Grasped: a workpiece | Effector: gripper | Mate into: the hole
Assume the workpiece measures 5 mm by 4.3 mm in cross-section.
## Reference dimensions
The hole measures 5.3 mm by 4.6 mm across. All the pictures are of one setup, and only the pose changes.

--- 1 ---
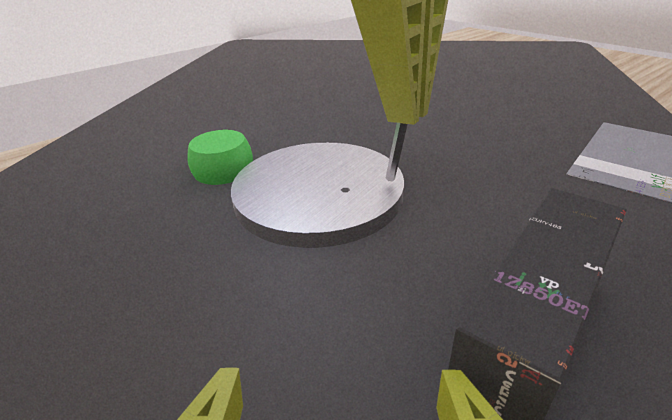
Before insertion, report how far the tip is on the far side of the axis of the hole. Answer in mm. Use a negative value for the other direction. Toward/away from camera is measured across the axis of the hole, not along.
+5.7

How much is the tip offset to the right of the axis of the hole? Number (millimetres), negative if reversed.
+22.6

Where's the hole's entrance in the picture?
(345, 189)

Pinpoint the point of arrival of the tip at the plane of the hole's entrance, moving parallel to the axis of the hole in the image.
(389, 184)

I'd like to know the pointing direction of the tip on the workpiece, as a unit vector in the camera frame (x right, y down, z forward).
[-0.10, 0.78, 0.61]

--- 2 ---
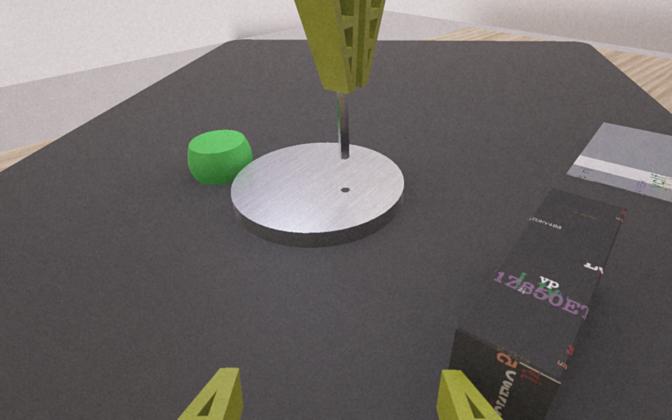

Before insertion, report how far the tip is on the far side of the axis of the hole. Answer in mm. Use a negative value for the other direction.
0.0

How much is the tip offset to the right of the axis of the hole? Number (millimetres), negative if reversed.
0.0

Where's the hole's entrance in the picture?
(345, 189)

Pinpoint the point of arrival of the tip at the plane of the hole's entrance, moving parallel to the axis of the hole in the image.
(345, 189)

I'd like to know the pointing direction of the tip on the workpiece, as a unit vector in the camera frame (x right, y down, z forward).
[0.04, 0.82, 0.57]

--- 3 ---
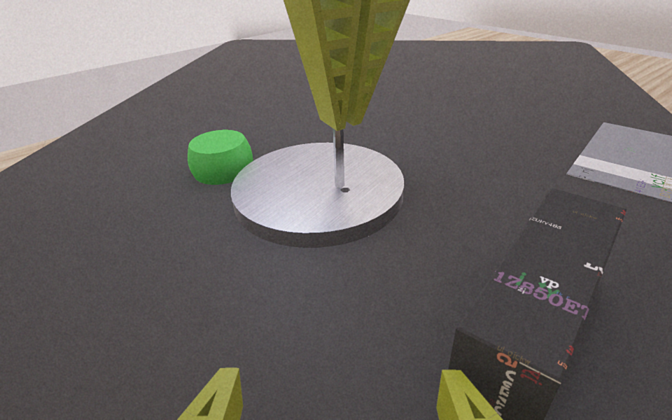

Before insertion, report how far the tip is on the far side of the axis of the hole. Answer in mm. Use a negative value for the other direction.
+2.2

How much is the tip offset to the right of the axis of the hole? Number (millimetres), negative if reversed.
-2.8

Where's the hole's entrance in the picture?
(345, 189)

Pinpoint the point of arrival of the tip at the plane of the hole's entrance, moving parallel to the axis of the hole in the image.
(339, 187)

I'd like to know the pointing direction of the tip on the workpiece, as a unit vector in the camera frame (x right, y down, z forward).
[0.03, 0.85, 0.53]

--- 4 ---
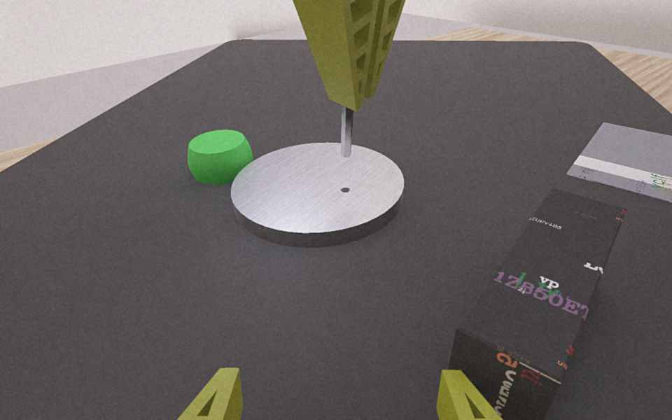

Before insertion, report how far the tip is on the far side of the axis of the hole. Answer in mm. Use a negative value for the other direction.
-2.1

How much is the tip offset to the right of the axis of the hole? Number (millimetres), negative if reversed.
+0.8

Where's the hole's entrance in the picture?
(345, 189)

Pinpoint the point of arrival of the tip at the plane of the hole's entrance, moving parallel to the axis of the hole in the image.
(347, 192)

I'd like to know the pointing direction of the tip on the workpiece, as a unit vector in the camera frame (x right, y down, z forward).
[-0.01, 0.59, 0.80]

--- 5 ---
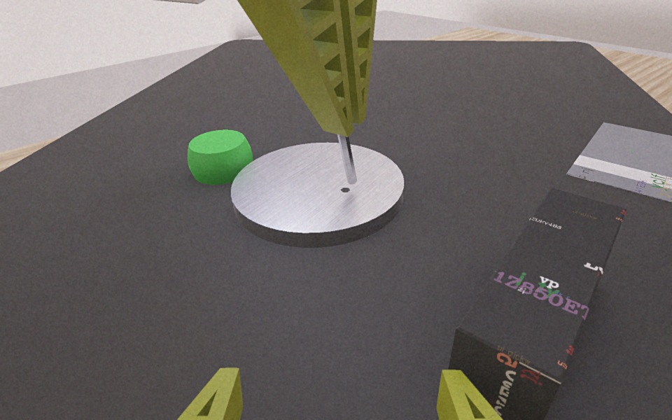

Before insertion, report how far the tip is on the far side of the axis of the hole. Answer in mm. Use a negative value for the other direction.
+0.6

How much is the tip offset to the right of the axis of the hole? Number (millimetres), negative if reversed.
+3.7

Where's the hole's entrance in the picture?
(345, 189)

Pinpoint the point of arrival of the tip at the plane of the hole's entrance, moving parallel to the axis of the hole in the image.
(352, 189)

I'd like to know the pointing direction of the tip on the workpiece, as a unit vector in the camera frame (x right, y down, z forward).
[0.18, 0.69, 0.70]

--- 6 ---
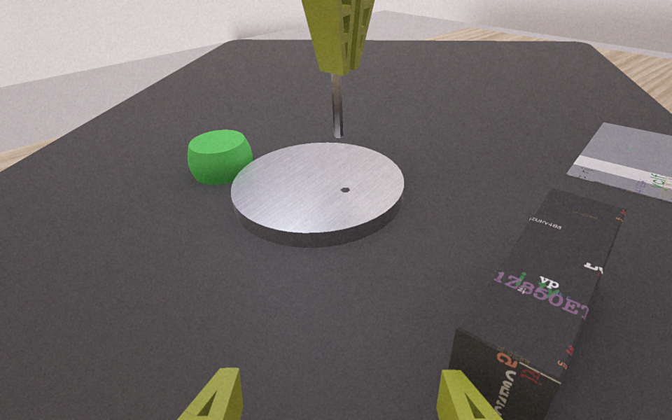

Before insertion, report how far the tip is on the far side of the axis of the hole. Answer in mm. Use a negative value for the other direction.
+22.4

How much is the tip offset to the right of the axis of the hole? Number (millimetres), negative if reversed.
-2.5

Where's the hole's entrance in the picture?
(345, 189)

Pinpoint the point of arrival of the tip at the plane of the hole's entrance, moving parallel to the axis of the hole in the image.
(339, 168)

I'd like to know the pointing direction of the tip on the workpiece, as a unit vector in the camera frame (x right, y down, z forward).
[0.04, 0.82, 0.57]

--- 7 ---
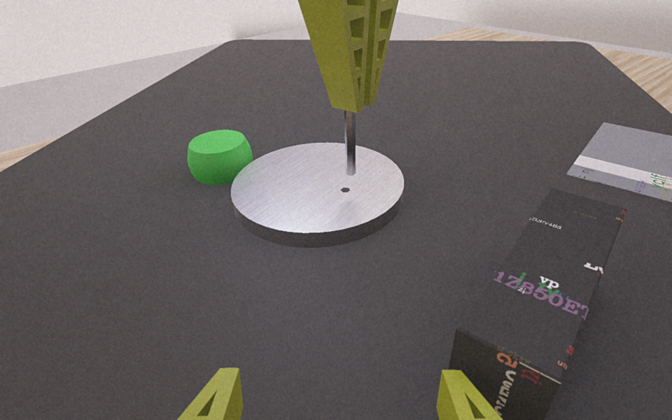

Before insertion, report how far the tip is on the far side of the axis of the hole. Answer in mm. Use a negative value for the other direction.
-2.2

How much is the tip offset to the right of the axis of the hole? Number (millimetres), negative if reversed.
+2.9

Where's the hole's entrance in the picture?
(345, 189)

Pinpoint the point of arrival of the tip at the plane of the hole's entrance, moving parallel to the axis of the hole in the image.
(351, 192)

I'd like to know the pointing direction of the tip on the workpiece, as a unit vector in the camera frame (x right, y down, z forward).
[0.03, 0.83, 0.56]

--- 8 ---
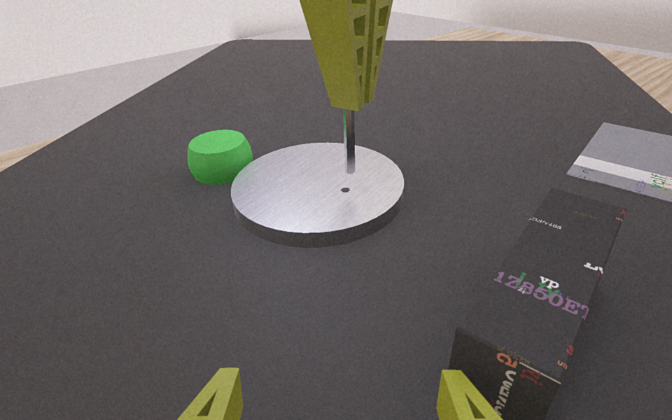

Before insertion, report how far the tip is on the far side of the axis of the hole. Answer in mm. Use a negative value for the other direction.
-2.0

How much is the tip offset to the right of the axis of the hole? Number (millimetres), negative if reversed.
+2.6

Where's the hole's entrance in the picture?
(345, 189)

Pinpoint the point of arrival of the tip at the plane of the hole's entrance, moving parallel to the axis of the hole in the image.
(350, 191)

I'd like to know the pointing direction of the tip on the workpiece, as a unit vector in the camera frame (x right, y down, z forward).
[0.04, 0.82, 0.57]
